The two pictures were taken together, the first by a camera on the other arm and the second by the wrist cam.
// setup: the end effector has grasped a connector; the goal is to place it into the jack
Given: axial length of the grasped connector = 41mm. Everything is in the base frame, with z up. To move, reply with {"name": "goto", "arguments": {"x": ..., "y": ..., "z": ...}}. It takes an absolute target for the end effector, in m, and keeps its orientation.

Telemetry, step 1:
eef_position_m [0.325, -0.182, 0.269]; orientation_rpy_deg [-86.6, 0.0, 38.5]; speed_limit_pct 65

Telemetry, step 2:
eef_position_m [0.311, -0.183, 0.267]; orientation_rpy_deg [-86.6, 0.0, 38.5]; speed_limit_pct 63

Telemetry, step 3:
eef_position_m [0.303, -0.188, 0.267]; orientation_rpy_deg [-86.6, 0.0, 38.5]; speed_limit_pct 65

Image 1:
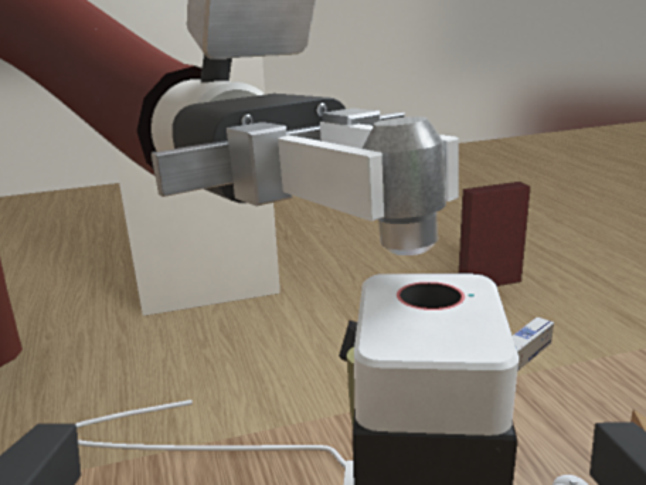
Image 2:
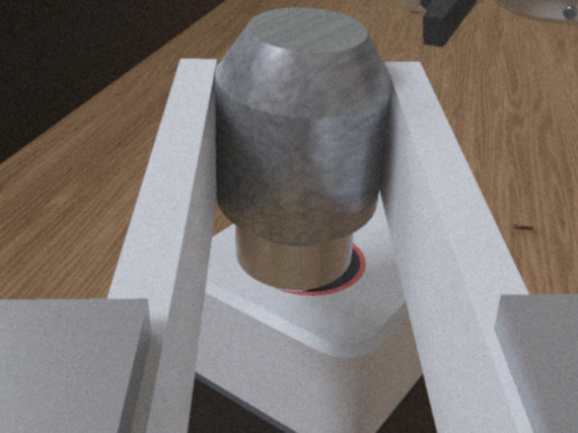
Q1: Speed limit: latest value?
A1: 65%

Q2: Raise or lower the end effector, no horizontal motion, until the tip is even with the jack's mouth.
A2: {"name": "goto", "arguments": {"x": 0.303, "y": -0.188, "z": 0.257}}

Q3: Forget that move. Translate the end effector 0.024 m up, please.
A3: {"name": "goto", "arguments": {"x": 0.303, "y": -0.188, "z": 0.291}}
